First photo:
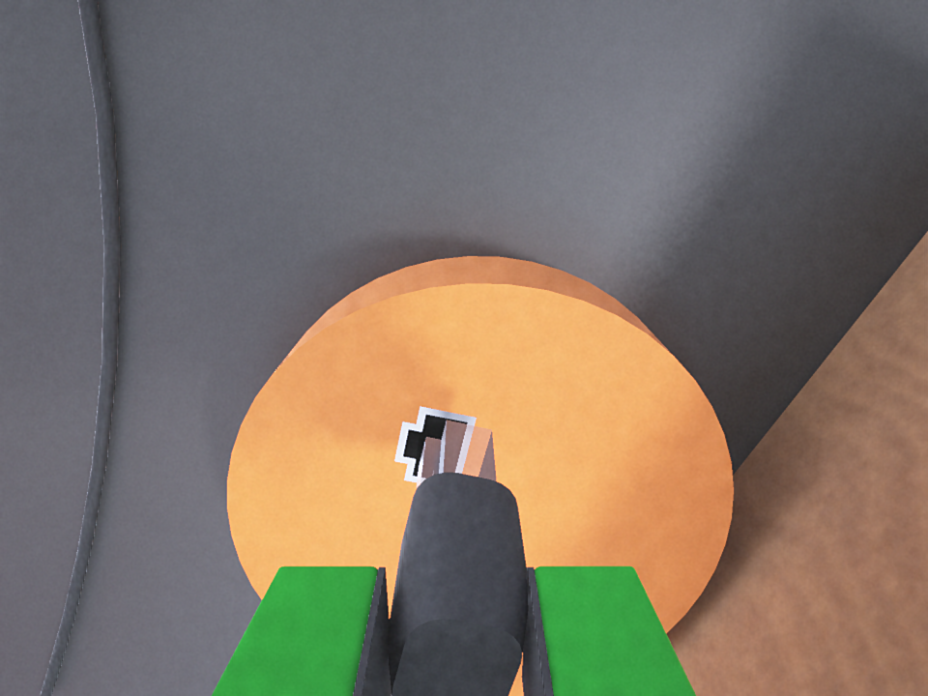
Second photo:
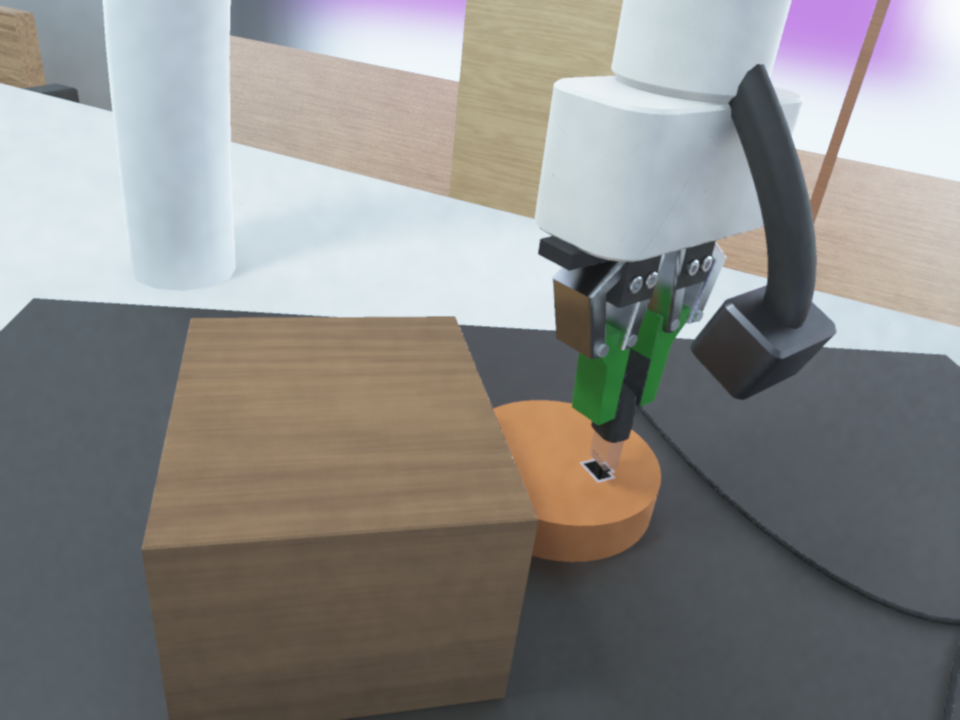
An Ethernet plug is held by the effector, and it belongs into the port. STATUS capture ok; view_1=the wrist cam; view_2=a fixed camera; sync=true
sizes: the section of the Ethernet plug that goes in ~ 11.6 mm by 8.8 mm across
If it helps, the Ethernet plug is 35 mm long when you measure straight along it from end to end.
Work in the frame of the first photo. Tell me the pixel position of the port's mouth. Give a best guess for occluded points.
(439, 449)
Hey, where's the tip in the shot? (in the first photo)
(459, 458)
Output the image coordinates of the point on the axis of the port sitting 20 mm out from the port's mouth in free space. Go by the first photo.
(432, 531)
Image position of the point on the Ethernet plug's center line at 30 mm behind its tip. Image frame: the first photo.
(456, 632)
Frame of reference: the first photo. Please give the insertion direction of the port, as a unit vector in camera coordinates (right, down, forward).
[0.00, -0.36, 0.93]
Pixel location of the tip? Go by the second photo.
(603, 461)
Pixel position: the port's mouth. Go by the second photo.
(597, 470)
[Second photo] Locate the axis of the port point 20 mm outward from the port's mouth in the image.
(606, 432)
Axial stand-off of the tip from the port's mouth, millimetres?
9.2 mm
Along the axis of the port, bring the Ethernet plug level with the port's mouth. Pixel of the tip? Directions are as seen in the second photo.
(599, 478)
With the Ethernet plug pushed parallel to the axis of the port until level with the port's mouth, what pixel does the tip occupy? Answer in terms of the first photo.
(460, 426)
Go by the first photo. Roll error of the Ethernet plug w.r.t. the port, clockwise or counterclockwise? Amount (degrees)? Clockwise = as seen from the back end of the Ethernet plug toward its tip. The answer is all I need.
Clockwise, 1°
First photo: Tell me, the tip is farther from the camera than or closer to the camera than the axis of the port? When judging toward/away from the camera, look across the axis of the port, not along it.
Closer
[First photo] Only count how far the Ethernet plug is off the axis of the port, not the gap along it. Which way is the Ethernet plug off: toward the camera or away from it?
Toward the camera, 4.4 mm.
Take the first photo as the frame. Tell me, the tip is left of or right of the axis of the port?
Right
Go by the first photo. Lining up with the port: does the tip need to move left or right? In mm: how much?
Left, 3.2 mm
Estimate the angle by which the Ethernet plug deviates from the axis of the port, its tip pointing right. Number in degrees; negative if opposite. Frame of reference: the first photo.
0
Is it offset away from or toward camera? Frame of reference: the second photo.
Toward
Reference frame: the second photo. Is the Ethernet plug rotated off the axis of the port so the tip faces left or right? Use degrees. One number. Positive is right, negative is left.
0
